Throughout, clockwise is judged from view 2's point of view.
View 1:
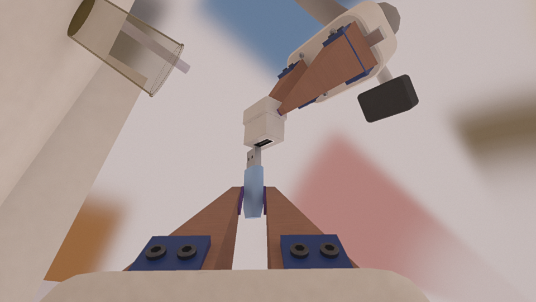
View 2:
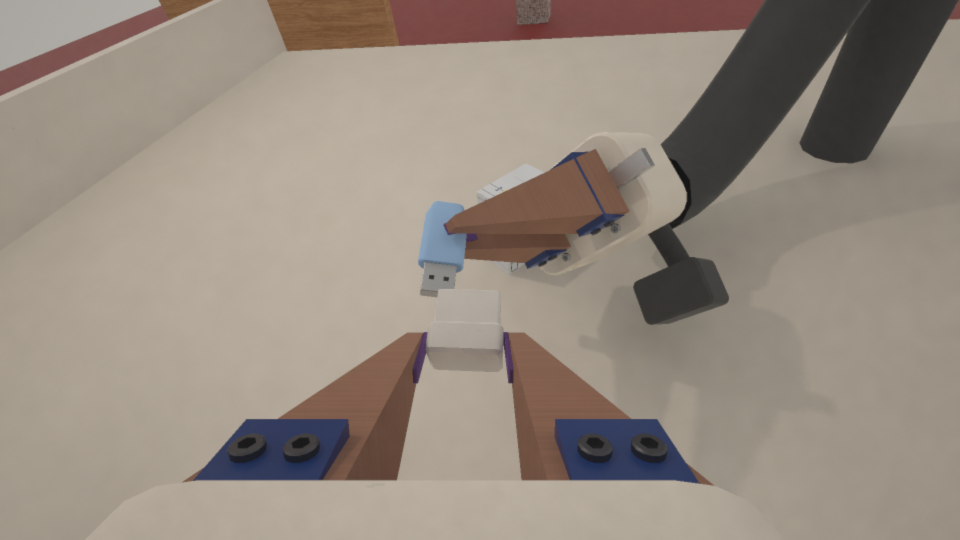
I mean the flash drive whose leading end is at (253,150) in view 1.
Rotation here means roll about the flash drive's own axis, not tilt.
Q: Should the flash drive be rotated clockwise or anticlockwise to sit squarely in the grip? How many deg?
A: 27.2 degrees clockwise

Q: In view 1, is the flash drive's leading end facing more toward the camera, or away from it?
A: Away
